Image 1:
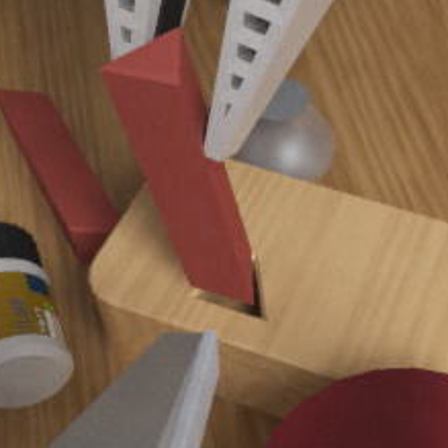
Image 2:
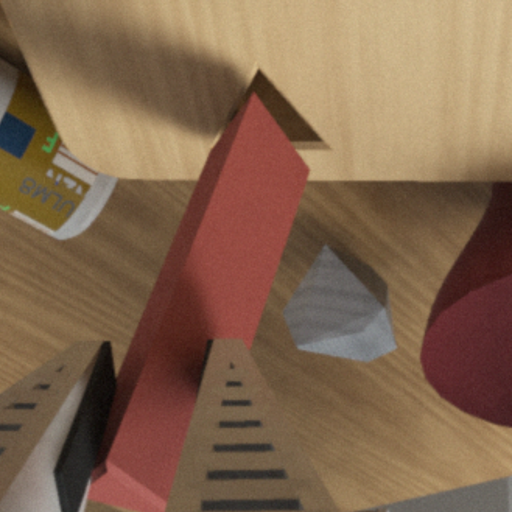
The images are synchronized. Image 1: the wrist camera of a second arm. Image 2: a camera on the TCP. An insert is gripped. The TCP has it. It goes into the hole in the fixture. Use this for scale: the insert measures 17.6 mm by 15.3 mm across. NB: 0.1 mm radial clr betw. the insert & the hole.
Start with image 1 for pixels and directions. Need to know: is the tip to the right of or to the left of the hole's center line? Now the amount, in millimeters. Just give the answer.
left, 0.8 mm
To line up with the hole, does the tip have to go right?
yes
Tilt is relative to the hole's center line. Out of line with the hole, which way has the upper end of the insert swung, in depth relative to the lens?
Away from the lens
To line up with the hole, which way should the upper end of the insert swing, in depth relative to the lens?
Toward the lens
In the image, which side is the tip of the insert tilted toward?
Right
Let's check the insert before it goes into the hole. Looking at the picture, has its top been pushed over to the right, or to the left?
Left
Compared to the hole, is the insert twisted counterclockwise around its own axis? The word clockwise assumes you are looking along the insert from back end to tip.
no
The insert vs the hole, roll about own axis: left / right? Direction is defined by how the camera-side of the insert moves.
left
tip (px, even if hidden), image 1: (232, 282)
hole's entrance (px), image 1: (237, 289)
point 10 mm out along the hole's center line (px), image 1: (234, 263)
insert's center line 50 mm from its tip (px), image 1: (174, 120)
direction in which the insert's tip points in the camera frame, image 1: [0.14, 0.58, 0.80]
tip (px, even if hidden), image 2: (259, 134)
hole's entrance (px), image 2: (266, 122)
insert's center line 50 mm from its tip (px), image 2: (158, 397)
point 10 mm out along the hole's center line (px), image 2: (258, 167)
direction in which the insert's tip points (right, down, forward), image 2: [0.26, -0.85, 0.46]
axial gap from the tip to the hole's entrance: 2.5 mm
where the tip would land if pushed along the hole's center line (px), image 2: (261, 123)
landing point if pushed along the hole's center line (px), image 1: (233, 288)
